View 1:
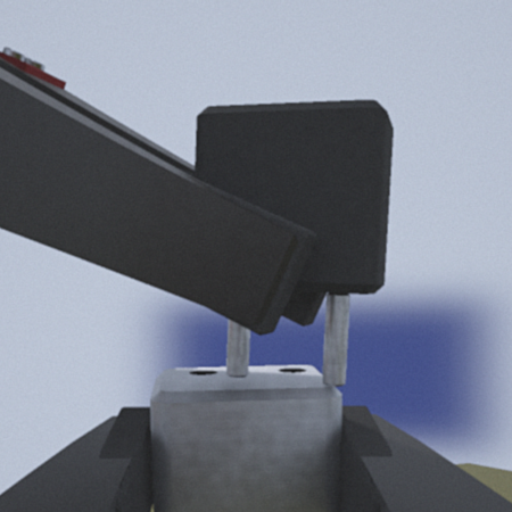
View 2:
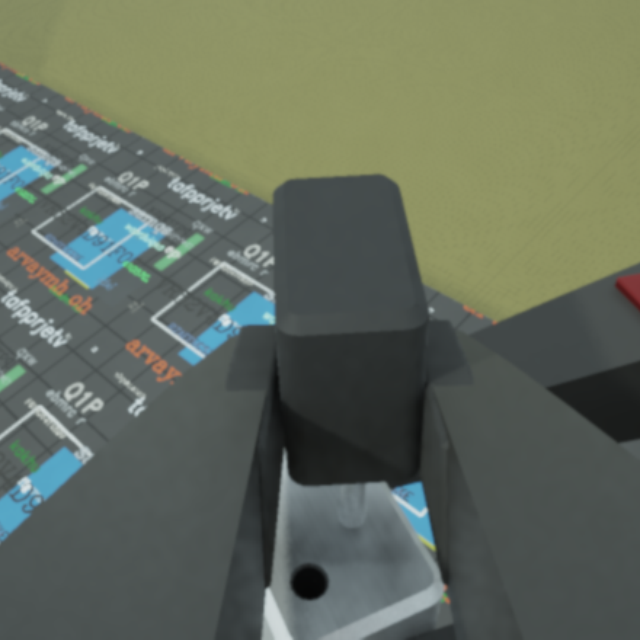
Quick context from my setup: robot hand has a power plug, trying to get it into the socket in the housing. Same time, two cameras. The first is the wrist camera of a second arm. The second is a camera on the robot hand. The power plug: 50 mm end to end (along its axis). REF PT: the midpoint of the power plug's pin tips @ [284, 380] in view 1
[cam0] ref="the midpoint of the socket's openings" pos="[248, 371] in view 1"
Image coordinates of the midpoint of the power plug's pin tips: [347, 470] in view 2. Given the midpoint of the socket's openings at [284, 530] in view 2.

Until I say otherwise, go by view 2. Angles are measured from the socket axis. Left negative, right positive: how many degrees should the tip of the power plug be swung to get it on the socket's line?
-3°
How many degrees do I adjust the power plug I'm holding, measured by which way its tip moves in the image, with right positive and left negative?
-3°
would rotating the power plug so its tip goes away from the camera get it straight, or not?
yes
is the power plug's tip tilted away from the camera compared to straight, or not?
no
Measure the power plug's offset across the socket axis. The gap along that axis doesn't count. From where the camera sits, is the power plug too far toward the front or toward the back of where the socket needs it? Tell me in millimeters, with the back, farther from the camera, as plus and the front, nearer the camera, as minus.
+11.5 mm
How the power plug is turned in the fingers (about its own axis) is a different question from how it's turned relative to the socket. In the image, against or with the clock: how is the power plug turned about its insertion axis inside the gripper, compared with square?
against the clock
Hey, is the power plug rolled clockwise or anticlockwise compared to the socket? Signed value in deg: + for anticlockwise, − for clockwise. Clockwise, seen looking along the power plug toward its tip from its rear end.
-22
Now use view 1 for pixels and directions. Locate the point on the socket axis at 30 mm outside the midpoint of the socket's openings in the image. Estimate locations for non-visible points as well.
[246, 228]
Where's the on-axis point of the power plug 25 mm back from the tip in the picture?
[290, 249]
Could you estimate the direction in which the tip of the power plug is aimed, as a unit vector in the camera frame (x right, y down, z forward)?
[-0.04, 1.00, 0.08]
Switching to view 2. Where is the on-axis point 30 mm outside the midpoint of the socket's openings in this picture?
[284, 409]
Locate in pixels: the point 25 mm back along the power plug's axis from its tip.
[345, 366]
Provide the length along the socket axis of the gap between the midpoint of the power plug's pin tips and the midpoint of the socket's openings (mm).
0.6
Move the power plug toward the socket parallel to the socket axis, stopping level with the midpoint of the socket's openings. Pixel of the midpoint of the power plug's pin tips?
[347, 472]
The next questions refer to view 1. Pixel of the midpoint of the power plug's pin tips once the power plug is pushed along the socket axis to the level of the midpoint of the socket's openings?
[284, 383]
